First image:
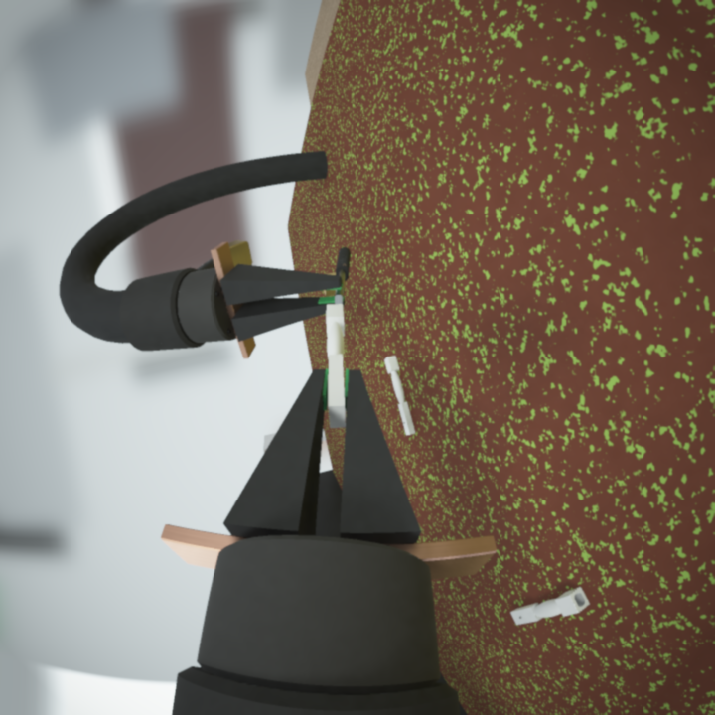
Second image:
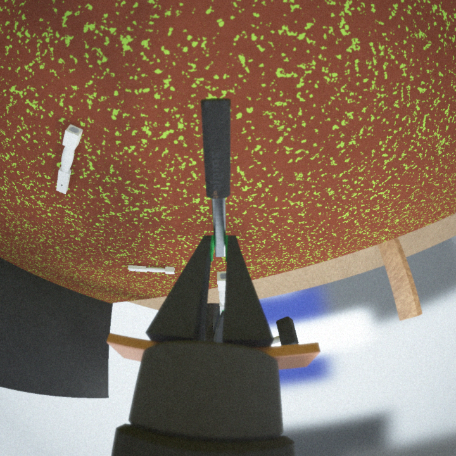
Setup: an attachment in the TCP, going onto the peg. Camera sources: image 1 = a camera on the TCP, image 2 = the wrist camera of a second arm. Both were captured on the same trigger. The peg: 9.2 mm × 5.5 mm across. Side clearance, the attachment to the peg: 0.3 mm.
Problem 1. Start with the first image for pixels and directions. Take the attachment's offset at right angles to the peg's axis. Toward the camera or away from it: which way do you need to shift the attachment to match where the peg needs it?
Away
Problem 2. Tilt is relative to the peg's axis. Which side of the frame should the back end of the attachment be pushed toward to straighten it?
Left
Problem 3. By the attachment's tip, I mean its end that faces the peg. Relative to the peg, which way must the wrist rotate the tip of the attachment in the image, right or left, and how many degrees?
Right, 4 degrees
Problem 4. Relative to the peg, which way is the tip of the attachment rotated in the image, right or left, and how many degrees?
Left, 4 degrees
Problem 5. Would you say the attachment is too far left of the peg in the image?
Yes
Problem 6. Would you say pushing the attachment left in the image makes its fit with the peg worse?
Yes
